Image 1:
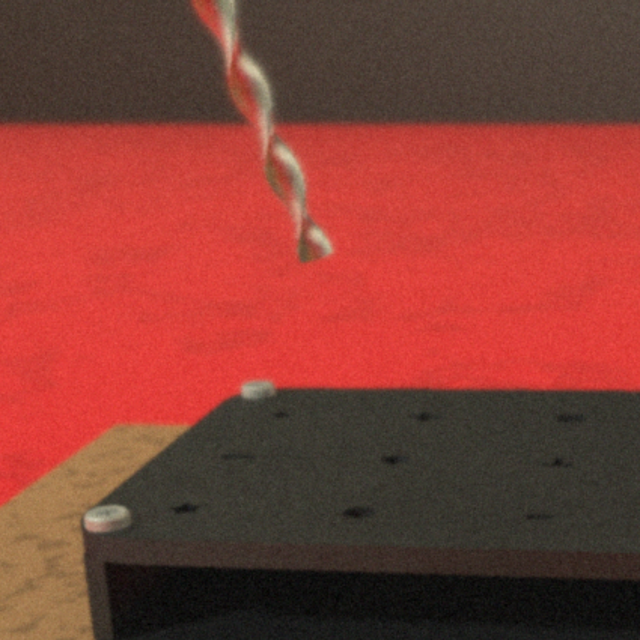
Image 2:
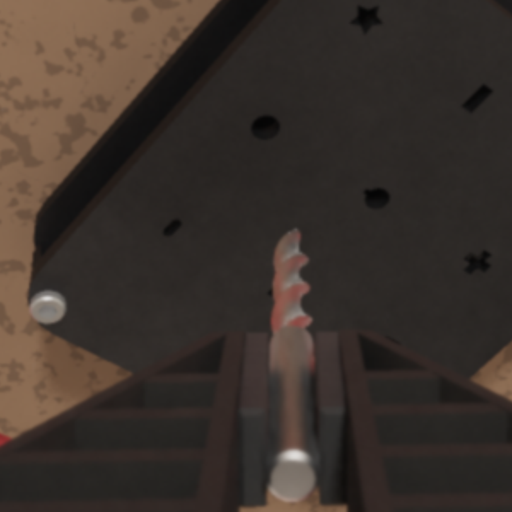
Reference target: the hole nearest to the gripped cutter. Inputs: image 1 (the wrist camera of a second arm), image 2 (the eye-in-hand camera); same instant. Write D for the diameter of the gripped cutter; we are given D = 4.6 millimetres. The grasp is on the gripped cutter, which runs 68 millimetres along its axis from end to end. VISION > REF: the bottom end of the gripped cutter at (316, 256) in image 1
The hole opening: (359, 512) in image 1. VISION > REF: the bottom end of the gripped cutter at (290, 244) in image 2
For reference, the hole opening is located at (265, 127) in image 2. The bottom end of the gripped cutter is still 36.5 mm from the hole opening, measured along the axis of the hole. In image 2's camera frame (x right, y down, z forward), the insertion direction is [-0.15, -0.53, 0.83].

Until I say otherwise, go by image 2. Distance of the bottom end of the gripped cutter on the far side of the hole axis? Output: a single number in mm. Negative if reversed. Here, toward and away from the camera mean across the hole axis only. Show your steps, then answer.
Image 2: leading end at (290, 244), hole at (265, 127)
Image 1: leading end at (316, 256), hole at (359, 512)
Let g be the gap along the axis, d the offset away from image 2's camera, and s the offset to the right in image 2
s ≈ 0.4 mm
In image 2 it looks 16.8 mm out along the axis: 0.55 g + 0.83 d = 16.8
In image 1 it looks 33.9 mm out along the axis: 0.95 g + 0.18 d + 0.26 s = 33.9
Solving: g = 36.3 mm, d = -3.8 mm
So: -3.8
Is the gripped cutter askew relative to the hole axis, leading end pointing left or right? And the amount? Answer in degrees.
right, 3°
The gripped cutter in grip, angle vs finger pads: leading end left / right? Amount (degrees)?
0°
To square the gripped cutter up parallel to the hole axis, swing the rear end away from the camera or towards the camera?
away
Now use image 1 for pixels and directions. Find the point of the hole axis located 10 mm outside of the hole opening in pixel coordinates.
(355, 444)
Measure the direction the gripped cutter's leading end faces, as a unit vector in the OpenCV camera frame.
[0.30, 0.76, 0.58]
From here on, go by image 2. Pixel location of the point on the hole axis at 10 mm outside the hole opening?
(272, 161)
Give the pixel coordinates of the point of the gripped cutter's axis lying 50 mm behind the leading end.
(292, 390)
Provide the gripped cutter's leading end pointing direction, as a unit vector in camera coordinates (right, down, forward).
[-0.03, -0.18, 0.98]
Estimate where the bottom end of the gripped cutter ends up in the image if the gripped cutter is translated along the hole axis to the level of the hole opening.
(264, 106)
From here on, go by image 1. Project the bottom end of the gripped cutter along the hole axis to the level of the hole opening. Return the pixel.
(333, 518)
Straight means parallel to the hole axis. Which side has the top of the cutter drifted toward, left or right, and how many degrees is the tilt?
Left, 17°
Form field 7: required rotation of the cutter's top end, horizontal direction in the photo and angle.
Right, 17°
